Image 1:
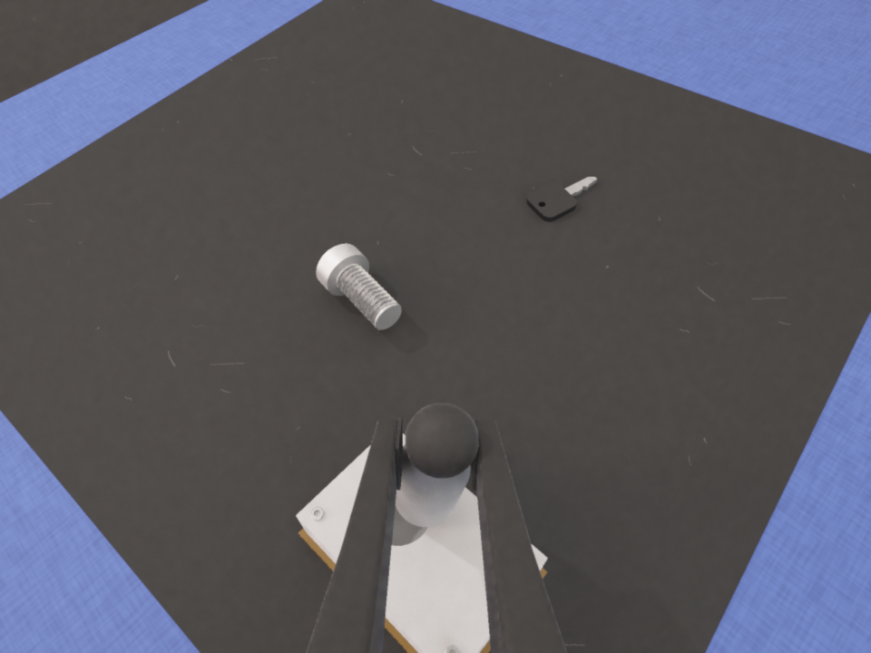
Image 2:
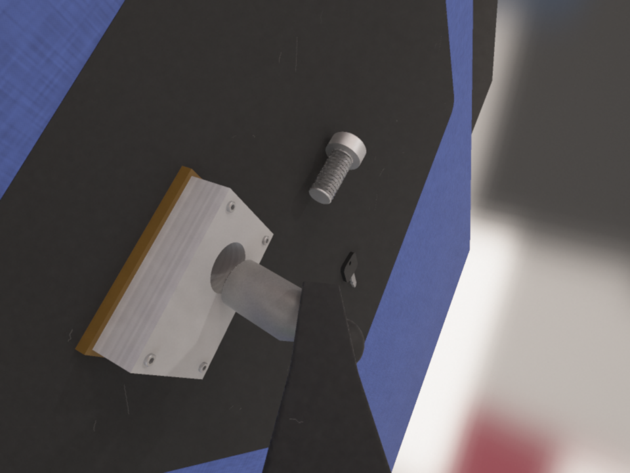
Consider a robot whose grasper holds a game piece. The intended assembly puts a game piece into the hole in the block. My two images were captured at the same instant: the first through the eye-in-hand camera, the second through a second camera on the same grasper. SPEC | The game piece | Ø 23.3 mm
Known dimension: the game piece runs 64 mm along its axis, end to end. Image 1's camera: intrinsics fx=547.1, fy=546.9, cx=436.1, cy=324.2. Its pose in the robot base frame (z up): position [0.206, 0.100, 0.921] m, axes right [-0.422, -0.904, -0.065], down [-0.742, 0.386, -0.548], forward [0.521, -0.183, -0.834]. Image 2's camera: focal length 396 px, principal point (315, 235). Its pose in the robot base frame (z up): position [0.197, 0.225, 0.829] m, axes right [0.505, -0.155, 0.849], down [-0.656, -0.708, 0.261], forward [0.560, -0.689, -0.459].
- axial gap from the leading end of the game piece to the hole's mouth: 1.6 mm
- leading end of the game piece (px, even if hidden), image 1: (425, 494)
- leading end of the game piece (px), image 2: (239, 282)
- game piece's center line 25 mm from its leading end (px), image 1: (432, 472)
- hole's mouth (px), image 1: (399, 511)
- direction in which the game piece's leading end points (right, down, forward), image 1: [-0.10, 0.54, 0.83]
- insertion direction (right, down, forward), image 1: [0.00, 0.61, 0.79]
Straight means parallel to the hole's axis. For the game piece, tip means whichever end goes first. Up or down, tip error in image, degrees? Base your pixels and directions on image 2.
Up 7°
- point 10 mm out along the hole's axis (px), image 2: (247, 275)
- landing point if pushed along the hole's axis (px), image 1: (425, 495)
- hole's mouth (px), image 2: (228, 268)
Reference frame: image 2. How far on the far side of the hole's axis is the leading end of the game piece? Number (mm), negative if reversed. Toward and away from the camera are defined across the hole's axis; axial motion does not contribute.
+10.4
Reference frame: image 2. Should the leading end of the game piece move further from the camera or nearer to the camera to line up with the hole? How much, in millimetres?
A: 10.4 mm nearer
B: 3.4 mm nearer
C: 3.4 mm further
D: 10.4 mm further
A
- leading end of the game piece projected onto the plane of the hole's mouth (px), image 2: (236, 281)
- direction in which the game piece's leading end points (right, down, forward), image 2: [-0.82, -0.41, 0.39]
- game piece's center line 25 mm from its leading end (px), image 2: (282, 308)
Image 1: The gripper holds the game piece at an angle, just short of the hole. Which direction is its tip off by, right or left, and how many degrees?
Left, 5 degrees
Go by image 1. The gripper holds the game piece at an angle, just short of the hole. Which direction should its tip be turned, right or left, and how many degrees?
Right, 5 degrees
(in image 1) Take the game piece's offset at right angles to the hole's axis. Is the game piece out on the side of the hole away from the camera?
Yes
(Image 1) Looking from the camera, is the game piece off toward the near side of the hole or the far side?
Far side
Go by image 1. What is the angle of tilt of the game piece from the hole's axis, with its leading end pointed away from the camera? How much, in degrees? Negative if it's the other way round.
+5
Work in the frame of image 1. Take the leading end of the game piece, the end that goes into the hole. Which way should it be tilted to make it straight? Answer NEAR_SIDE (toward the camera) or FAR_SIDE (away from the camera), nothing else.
NEAR_SIDE
